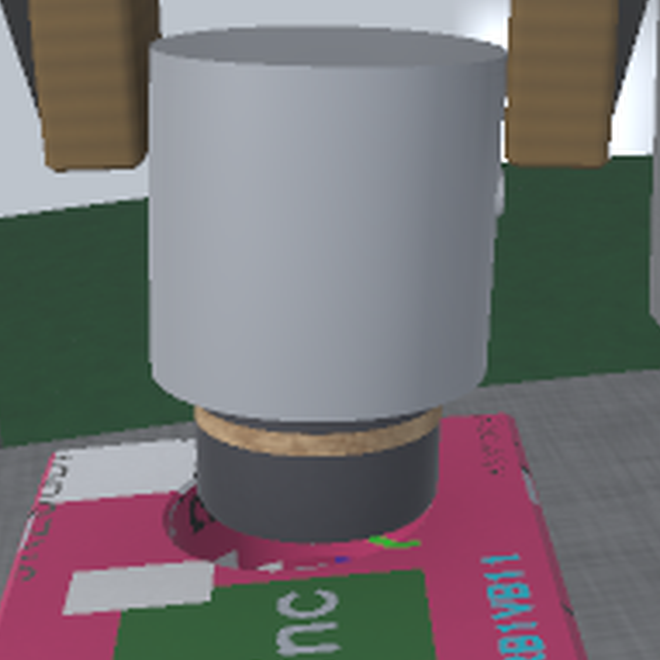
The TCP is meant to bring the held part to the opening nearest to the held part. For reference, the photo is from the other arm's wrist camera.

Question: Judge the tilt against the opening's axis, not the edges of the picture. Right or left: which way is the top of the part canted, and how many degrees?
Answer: Right, 5 degrees
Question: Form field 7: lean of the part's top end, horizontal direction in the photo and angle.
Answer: Right, 5°
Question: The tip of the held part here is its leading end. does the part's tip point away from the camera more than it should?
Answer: no
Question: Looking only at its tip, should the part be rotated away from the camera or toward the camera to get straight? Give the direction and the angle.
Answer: Away from the camera, 2°
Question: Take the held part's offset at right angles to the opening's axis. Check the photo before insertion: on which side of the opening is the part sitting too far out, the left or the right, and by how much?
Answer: The right, 1.6 mm
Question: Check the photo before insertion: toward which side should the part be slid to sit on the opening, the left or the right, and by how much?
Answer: The left, 1.6 mm
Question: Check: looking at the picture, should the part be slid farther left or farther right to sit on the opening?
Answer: Farther left
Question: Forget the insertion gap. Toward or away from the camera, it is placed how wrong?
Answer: Too much toward the camera
